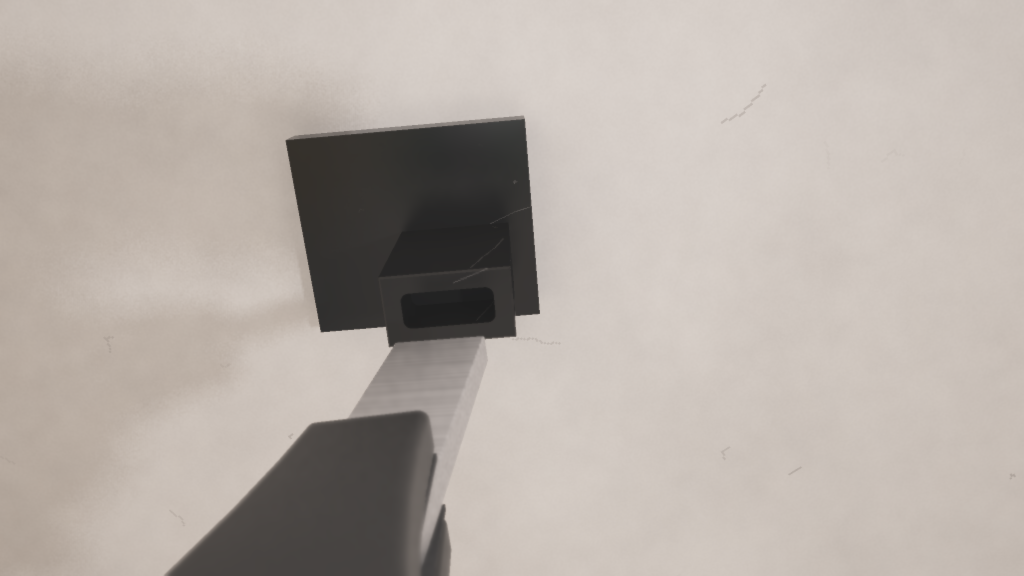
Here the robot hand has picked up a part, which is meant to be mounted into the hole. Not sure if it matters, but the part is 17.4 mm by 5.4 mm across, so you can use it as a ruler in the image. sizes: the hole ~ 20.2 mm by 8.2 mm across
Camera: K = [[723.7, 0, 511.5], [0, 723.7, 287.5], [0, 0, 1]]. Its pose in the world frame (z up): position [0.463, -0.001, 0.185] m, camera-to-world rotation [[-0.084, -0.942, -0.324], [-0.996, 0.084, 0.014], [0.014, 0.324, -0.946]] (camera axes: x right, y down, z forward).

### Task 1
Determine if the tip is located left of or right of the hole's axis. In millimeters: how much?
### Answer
right, 0.4 mm
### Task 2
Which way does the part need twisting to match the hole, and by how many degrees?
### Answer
Clockwise, 2.3°
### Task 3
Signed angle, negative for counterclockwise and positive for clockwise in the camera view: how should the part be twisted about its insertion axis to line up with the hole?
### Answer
2.3°
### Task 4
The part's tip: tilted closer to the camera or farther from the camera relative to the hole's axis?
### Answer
closer
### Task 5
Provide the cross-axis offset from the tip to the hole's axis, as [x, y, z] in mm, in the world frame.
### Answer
[1.1, 0.0, 0.0]
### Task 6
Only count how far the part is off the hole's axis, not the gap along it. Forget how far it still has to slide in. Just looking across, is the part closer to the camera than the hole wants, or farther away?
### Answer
farther away
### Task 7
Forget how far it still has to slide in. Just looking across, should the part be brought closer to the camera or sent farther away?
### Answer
closer
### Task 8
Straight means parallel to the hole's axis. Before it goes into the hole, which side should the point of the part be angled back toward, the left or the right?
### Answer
It should be angled back toward the left.
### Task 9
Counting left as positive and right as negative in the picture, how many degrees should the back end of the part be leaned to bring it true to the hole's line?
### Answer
-6.5°
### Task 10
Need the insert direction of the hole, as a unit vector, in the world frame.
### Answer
[0.00, 0.00, -1.00]
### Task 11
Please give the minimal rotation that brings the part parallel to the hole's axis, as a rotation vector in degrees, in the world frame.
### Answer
[7, 0, 0]
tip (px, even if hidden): x=441, y=351
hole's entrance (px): x=448, y=308
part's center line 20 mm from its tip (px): x=418, y=401
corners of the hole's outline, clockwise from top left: x=399, y=294, x=492, y=286, x=496, y=321, x=404, y=329
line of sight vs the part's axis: 26.8°
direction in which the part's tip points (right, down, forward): [0.10, -0.33, 0.94]
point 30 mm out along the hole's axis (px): x=436, y=367
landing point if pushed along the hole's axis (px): x=449, y=313
